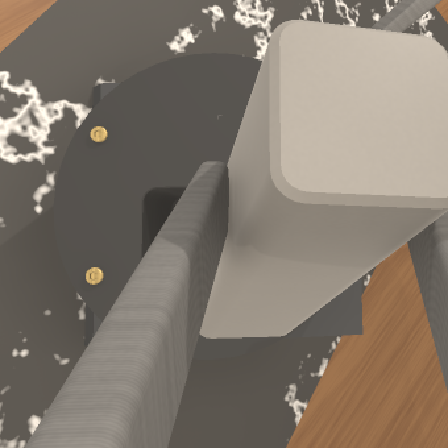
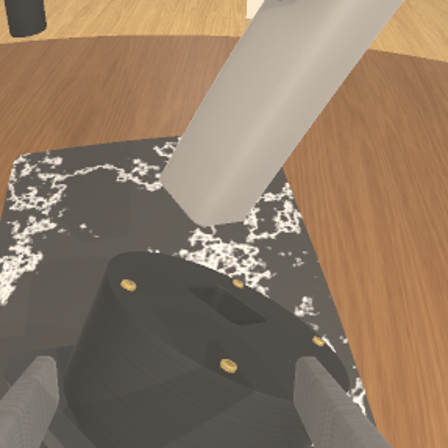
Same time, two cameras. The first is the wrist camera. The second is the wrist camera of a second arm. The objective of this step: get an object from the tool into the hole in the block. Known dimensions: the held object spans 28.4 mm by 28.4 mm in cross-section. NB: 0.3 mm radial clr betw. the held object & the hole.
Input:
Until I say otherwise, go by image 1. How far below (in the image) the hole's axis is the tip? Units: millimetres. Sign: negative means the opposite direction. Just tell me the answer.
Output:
+18
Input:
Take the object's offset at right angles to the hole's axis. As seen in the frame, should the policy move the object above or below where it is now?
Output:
Above
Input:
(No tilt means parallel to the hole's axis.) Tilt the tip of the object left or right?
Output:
Right
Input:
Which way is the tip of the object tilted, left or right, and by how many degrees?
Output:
Left, 13.5 degrees
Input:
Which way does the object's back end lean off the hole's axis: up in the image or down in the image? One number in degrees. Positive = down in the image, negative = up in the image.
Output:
-15.6
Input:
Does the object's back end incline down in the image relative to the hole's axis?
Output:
no
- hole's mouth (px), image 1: [184, 229]
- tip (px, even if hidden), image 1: [245, 288]
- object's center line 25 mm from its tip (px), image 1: [259, 268]
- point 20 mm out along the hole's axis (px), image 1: [172, 228]
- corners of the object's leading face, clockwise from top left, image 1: [201, 244], [288, 245], [289, 332], [198, 334]
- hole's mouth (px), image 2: [228, 303]
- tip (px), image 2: [201, 200]
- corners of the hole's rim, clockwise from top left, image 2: [183, 285], [221, 285], [269, 320], [236, 325]
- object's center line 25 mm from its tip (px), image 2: [233, 148]
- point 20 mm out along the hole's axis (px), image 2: [249, 262]
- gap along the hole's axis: 36 mm
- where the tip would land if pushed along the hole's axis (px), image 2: [162, 280]
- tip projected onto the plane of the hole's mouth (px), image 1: [256, 280]
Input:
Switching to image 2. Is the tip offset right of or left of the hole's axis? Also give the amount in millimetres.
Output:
28 mm left
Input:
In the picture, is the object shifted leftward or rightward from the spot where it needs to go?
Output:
It's shifted leftward.
